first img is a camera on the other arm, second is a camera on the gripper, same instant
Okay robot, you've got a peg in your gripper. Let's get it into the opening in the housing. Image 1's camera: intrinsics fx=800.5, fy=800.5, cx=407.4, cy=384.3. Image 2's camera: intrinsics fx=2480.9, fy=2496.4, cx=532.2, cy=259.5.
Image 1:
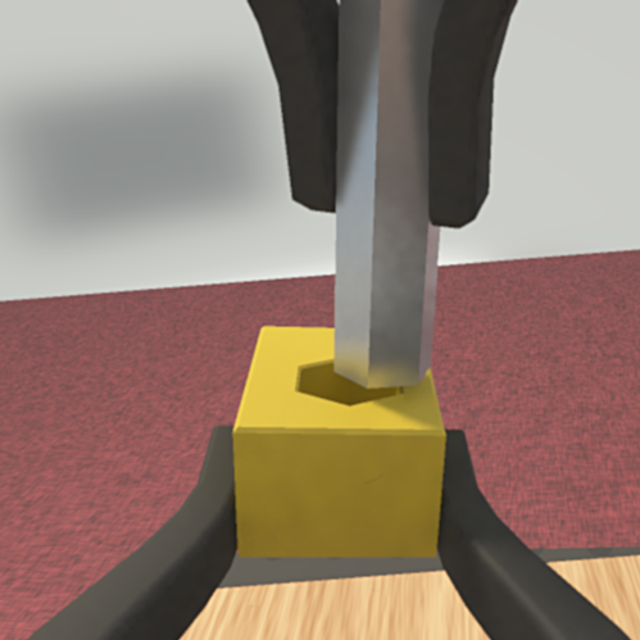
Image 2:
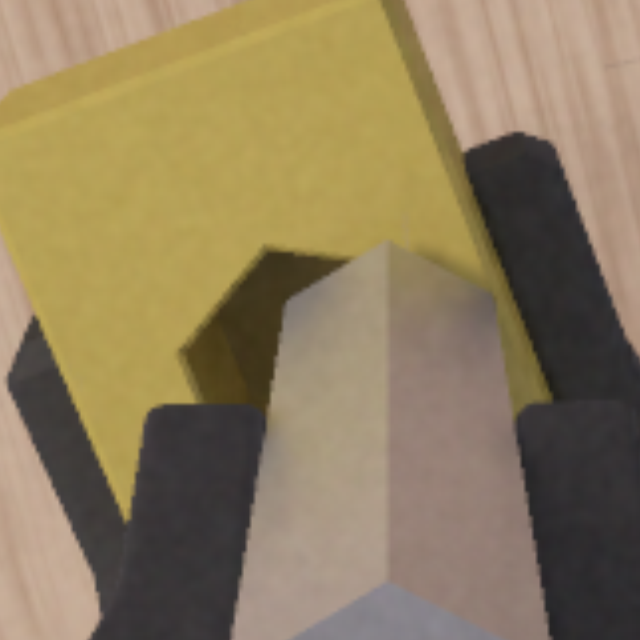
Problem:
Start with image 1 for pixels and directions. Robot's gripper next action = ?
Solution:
Roll the peg 19.3° counterclockwise, as seen from its back end. Shift the peg 5 mm left. Then guide it straight in.
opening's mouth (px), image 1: x=349, y=379
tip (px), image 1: x=383, y=368
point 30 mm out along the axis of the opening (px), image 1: x=354, y=186
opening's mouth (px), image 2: x=318, y=374
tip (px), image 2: x=391, y=355
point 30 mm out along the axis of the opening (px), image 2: x=303, y=525
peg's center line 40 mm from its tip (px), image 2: x=392, y=569
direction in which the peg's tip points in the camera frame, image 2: [-0.06, -0.23, 0.97]
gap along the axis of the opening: 2 mm
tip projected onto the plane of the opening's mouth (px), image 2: x=391, y=347
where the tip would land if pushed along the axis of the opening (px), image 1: x=382, y=379

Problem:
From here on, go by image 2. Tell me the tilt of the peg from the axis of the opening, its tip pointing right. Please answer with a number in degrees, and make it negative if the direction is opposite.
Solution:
0.0

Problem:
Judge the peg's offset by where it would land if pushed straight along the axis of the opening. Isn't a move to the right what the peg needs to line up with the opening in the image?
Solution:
No
